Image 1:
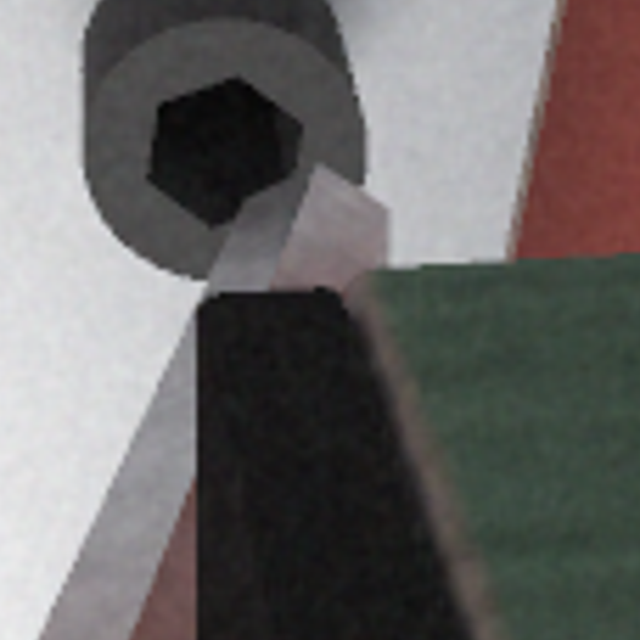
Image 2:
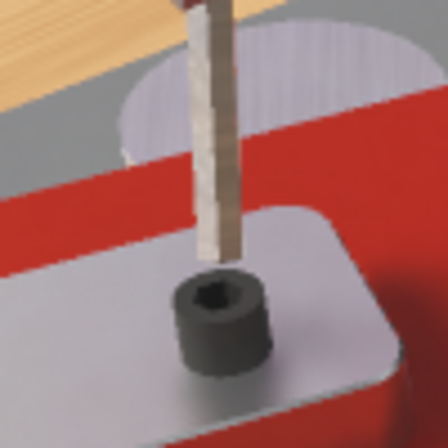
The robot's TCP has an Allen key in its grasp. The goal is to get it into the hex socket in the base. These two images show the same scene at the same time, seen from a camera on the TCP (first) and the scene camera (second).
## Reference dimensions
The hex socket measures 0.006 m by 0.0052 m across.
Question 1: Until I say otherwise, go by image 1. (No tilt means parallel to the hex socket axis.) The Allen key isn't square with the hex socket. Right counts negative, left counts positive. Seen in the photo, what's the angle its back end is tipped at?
10°

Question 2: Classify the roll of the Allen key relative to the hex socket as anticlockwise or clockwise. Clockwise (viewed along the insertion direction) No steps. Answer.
Anticlockwise

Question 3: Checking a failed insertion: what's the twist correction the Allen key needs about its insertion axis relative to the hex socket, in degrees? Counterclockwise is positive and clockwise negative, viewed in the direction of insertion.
-10°

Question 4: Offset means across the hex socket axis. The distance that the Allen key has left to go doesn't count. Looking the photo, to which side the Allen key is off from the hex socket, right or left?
Right

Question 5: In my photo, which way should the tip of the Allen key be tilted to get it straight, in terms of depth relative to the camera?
Toward the camera

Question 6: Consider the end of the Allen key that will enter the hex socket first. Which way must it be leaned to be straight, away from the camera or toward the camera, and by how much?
Toward the camera, 12°
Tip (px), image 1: (319, 242)
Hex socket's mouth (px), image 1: (224, 152)
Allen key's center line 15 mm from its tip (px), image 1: (261, 405)
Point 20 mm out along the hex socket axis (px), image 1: (269, 471)
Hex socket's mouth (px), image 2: (218, 295)
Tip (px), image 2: (221, 257)
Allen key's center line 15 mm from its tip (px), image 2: (215, 128)
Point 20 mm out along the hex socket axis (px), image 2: (194, 148)
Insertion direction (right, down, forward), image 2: [0.00, 0.81, 0.59]
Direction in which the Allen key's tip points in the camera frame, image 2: [-0.03, 0.94, 0.35]
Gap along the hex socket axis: 6.9 mm
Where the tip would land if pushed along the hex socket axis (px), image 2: (229, 307)
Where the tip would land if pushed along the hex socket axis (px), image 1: (300, 150)
